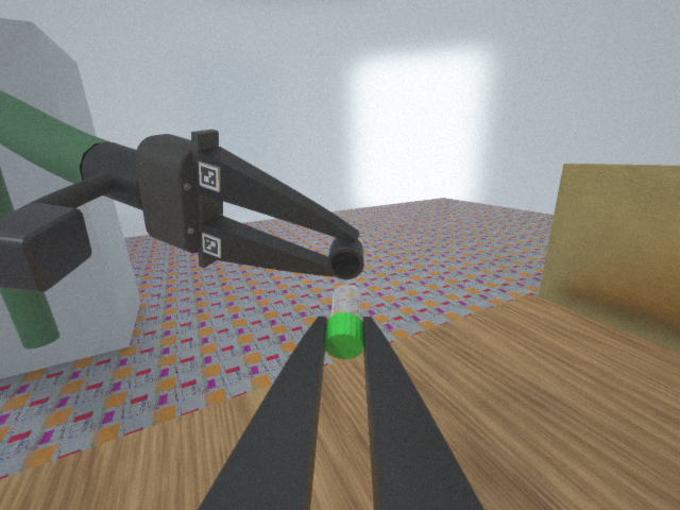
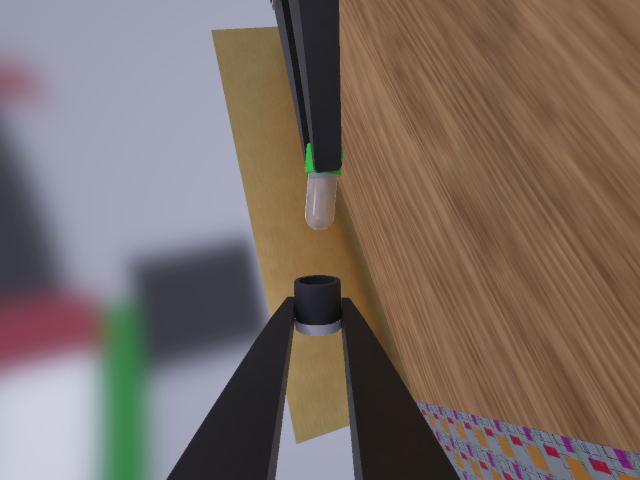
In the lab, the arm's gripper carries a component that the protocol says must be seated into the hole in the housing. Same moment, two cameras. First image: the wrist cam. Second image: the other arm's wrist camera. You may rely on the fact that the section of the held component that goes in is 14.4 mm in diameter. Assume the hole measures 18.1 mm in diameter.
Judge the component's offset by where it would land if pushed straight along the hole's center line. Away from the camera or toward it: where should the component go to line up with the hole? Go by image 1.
Toward it
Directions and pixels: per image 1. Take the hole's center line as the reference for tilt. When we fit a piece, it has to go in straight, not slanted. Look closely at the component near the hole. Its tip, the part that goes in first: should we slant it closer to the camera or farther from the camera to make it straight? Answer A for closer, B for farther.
B
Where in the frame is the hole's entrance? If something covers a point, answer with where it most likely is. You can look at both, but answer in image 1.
[345, 264]
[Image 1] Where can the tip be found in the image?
[346, 288]
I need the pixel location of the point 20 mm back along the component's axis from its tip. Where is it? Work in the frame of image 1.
[345, 314]
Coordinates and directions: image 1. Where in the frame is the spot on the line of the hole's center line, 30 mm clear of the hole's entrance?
[343, 291]
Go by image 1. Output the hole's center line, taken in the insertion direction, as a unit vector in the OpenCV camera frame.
[0.06, -0.47, 0.88]
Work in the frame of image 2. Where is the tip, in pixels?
[318, 229]
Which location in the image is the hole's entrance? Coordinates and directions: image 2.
[317, 280]
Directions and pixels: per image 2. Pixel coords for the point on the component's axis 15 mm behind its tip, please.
[320, 199]
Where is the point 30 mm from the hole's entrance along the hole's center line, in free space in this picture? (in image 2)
[315, 219]
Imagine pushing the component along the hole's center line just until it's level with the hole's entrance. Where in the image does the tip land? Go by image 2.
[319, 279]
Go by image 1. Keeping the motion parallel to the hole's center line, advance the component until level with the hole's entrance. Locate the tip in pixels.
[348, 266]
